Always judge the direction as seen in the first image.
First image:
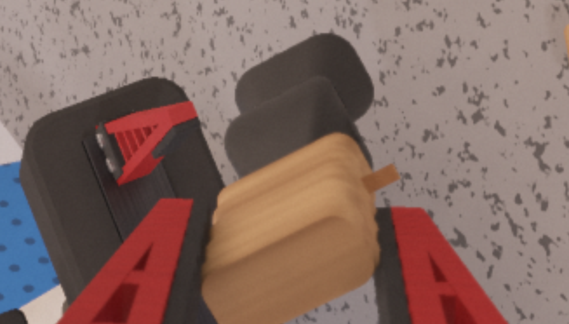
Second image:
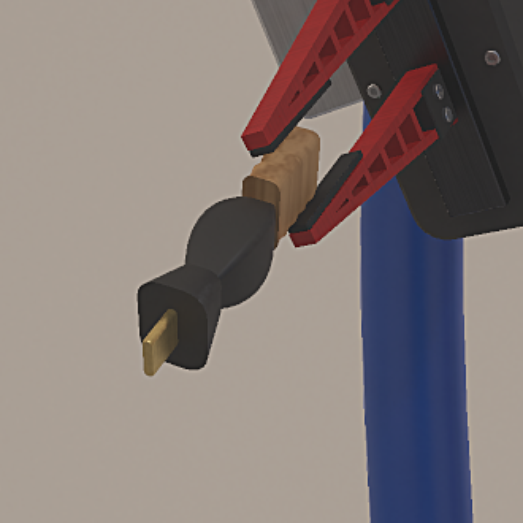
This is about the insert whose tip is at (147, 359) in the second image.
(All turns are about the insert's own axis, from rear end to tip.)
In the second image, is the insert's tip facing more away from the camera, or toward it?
toward

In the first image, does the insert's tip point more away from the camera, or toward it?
away

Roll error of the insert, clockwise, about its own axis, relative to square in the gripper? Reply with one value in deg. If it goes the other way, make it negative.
-30
